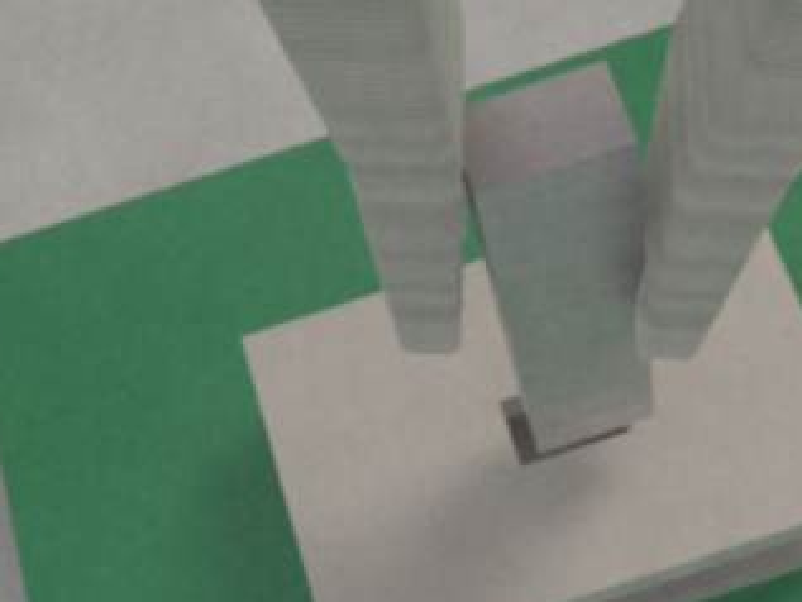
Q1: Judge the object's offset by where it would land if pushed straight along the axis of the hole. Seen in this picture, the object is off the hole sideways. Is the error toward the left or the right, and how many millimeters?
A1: Toward the right, 1.8 mm
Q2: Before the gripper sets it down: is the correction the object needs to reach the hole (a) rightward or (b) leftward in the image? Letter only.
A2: b
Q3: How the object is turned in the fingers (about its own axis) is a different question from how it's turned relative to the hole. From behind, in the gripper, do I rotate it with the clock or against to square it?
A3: with
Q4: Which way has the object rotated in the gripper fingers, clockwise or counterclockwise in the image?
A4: Counterclockwise
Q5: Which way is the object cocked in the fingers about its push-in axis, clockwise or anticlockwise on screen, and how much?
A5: anticlockwise, 16°
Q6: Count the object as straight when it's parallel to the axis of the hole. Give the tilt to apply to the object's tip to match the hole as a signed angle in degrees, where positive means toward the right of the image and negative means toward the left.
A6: -2°
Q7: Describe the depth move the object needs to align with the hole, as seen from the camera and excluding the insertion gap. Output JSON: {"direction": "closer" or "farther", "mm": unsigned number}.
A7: {"direction": "farther", "mm": 1.8}
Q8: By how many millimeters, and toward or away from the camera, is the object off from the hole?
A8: 1.8 mm toward the camera.
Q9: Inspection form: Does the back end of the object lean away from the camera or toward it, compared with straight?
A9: The back end leans 3° away from the camera.
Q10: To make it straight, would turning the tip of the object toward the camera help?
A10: No
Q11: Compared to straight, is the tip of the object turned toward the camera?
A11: Yes
